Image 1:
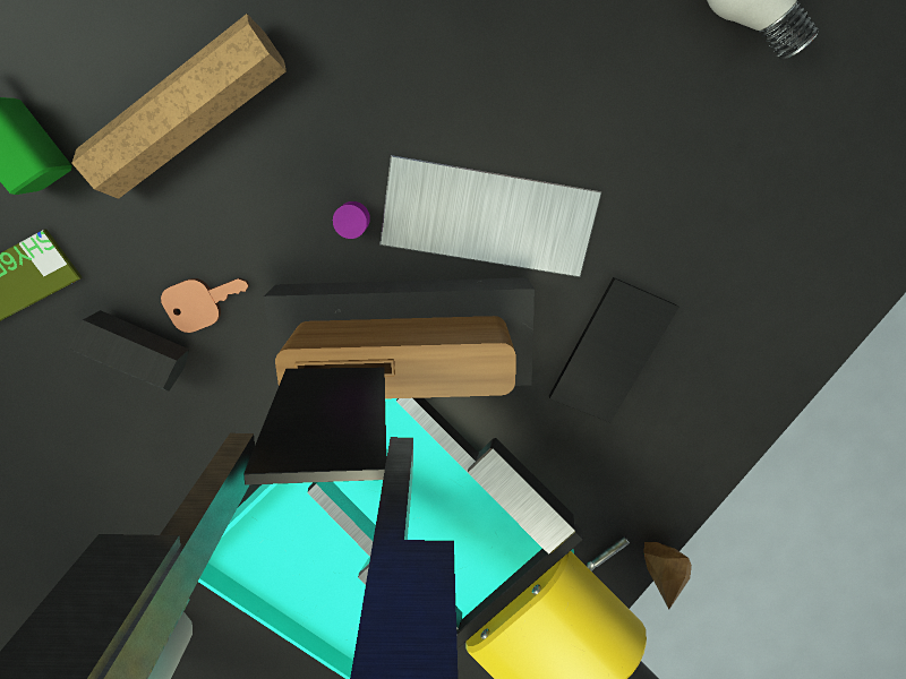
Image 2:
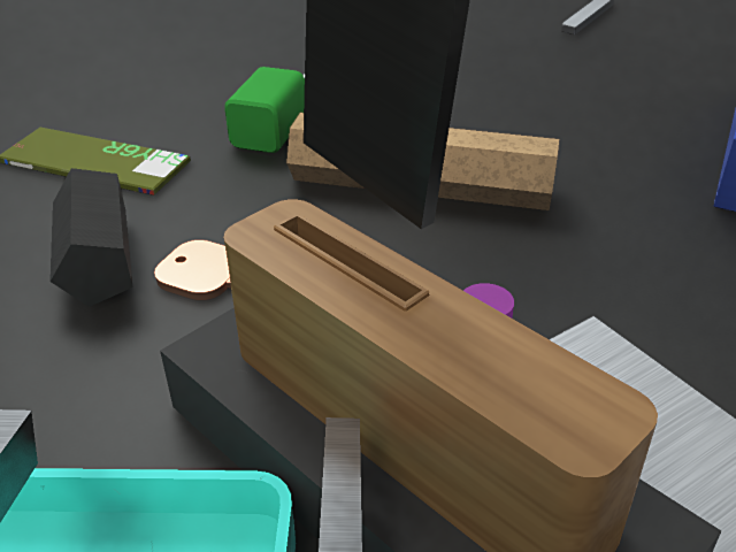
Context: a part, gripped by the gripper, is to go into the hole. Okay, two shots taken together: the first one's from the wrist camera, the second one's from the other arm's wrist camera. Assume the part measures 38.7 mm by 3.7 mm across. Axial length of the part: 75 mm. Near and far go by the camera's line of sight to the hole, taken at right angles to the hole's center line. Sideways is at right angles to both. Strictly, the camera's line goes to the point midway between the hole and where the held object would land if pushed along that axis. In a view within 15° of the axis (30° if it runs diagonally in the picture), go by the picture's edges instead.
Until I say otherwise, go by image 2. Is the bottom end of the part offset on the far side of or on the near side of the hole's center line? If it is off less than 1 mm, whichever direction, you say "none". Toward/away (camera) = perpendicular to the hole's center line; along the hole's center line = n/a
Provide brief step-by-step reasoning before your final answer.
Image 2: tip at (364, 181), hole at (347, 255)
Image 1: tip at (335, 372), hole at (344, 369)
Let g be the gap along the axis, d the offset away from image 2's camera, and s the offset to the right in image 2
s ≈ 4.3 mm
In image 2 it looks 15.9 mm out along the axis: 0.8 g + 0.6 d - 0.01 s = 15.9
In image 1 it looks -3.0 mm across the axis (right is positive): -0.95 d + 0.32 s = -3.0
Solving: g = 16.5 mm, d = 4.6 mm
=> far side
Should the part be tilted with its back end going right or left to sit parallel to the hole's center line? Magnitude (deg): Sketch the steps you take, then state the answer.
Tip at (364, 181)
30 mm back along its center line: (376, 52)
If it were straight, that would be at (363, 48)
The difference has a component of 12.7 px right
At about 5.2 px/mm, that's 12.7 / 5.2 = 2.4 mm
Its back end leans asin(2.4 / 30) = 5° that way, so its tip points left
=> left, 5°
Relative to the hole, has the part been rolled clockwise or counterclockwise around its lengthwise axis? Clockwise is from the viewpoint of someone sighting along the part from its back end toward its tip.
clockwise
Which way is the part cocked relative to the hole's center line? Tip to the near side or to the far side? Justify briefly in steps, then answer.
Tip at (364, 181)
30 mm back along its center line: (376, 52)
If it were straight, that would be at (363, 48)
The difference has a component of 4.1 px to the near side
At about 2.08 px/mm, that's 4.1 / 2.08 = 2.0 mm
Its back end leans asin(2.0 / 30) = 4° that way, so its tip points to the far side
=> far side
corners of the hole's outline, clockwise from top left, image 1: (297, 365), (391, 362), (392, 374), (298, 376)
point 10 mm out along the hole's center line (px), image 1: (341, 379)
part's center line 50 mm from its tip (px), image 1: (324, 433)
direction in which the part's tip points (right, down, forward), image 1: [-0.12, -0.34, 0.93]
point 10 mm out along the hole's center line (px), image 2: (346, 218)
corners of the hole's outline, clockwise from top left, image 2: (279, 224), (296, 215), (422, 290), (405, 301)
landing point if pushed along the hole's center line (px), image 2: (365, 243)
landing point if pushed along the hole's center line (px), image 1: (342, 356)
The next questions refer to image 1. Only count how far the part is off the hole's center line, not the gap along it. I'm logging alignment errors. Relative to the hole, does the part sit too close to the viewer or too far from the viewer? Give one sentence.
It sits too close to the viewer.
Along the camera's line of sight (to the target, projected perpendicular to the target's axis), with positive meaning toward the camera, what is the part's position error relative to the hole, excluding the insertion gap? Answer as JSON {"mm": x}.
{"mm": 5.5}
